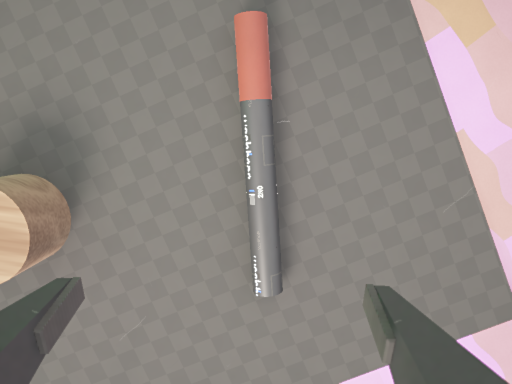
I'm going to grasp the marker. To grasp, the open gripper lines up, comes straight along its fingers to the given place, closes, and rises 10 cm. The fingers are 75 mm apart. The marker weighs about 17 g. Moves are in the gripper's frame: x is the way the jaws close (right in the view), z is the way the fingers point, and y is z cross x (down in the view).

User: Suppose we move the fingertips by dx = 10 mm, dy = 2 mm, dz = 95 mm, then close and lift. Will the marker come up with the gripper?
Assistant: No.
